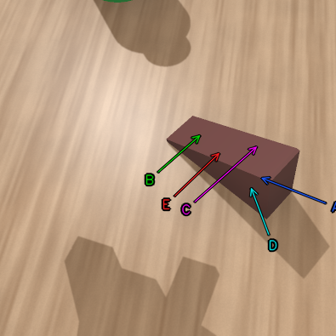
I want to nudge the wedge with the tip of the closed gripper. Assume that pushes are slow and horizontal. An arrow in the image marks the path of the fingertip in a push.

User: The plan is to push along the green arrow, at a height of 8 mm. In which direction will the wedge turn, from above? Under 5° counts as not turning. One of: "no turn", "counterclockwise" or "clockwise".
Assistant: clockwise
